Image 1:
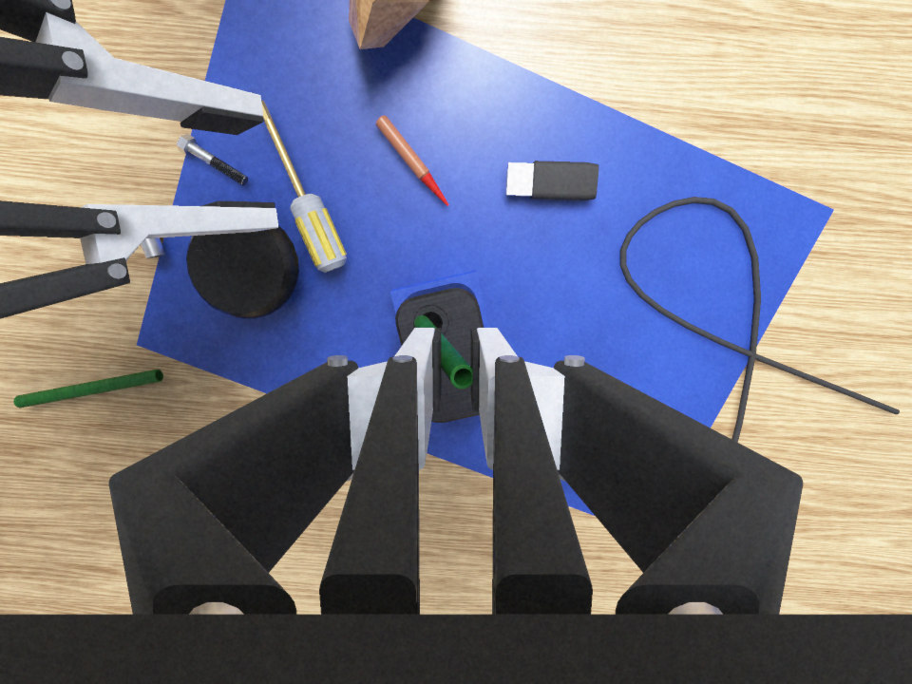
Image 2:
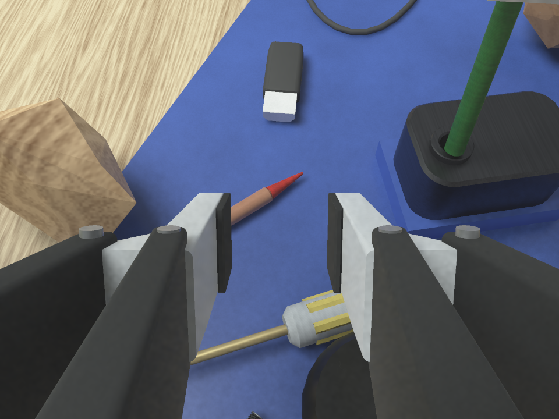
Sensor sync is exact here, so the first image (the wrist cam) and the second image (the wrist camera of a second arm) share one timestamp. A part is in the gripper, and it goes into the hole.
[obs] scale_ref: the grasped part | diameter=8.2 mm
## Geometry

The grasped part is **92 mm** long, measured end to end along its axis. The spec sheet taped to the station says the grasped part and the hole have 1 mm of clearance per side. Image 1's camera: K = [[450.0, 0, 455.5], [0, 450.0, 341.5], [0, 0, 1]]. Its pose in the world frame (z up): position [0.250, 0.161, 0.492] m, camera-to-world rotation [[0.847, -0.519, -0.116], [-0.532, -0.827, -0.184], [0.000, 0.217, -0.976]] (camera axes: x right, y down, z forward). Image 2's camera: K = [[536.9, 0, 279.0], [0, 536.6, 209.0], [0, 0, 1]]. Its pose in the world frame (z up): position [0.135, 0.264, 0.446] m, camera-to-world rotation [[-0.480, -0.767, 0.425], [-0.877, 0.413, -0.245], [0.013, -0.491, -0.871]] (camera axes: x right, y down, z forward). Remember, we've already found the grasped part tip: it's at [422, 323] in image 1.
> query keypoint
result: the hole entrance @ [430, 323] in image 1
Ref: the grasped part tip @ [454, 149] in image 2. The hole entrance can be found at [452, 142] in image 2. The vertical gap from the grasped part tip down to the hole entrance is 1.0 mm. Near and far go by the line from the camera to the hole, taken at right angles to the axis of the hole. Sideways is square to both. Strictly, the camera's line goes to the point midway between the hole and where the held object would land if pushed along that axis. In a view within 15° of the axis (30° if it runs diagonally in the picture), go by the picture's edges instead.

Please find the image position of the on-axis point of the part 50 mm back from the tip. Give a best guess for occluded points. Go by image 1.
[439, 346]
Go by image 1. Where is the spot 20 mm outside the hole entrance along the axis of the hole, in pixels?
[428, 330]
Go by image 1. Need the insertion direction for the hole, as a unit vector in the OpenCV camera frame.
[0.00, -0.22, 0.98]
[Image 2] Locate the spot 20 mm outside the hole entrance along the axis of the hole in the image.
[467, 111]
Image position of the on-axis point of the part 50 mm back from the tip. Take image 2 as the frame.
[494, 41]
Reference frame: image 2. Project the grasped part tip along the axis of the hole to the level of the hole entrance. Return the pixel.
[453, 151]
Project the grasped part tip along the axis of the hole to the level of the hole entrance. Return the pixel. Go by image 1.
[422, 323]
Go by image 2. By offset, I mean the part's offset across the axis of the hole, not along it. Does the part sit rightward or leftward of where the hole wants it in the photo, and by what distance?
Rightward, 1.9 mm
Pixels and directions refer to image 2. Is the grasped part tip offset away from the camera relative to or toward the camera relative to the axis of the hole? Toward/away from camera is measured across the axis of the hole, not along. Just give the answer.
toward
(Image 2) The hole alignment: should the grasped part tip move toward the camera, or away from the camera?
away
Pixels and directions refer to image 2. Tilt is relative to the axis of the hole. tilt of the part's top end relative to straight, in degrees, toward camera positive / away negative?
-11°
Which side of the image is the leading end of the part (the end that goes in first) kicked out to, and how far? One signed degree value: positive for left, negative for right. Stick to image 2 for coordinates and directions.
-5°
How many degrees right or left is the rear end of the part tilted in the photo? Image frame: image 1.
12° right.
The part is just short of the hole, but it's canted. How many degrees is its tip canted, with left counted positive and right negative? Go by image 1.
+12°
